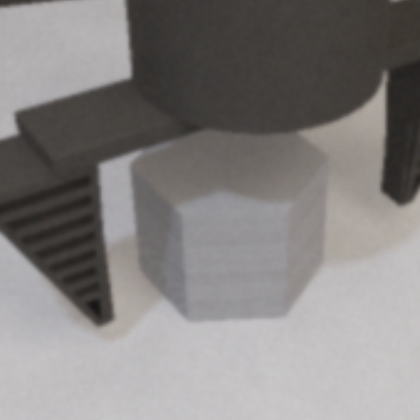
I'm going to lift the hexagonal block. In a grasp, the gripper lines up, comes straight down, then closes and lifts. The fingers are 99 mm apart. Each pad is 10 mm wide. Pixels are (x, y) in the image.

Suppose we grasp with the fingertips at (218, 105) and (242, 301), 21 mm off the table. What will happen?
It's held firmly, and lifts cleanly.
